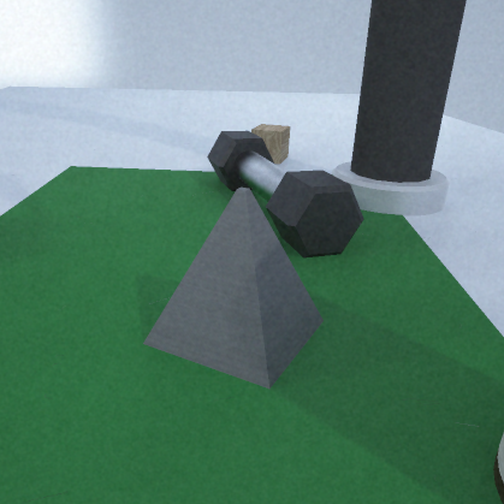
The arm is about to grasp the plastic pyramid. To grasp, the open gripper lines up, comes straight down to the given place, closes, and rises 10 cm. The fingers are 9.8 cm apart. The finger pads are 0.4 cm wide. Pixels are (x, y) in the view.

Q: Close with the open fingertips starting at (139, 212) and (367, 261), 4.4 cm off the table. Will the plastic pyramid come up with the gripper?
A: Yes.
